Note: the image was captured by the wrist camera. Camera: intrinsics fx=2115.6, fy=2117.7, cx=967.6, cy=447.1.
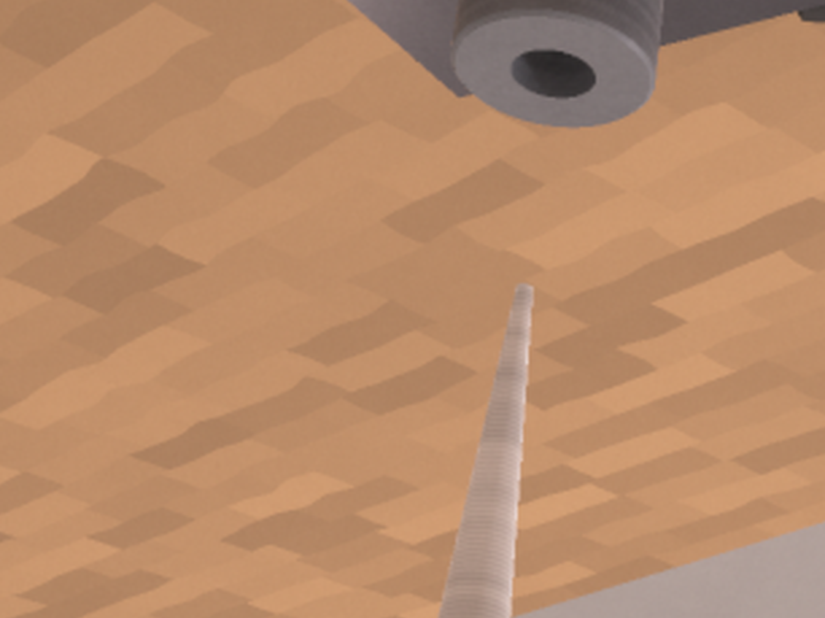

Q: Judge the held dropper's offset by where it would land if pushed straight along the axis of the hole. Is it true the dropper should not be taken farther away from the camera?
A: No
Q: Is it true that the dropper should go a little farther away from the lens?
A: Yes
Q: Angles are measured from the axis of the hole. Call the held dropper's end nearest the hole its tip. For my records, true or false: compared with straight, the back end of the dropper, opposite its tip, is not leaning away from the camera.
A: True
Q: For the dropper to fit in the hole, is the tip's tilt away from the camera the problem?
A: Yes
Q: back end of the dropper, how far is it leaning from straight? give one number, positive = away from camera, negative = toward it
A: -3°
